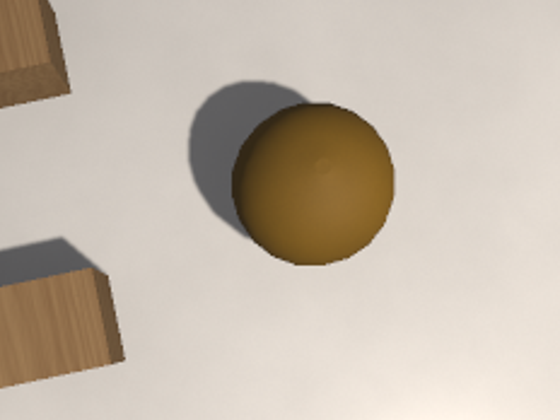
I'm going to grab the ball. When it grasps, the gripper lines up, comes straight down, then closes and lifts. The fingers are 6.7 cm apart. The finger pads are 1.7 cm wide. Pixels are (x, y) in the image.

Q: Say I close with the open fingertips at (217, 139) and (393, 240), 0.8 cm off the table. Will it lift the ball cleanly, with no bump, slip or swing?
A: Yes
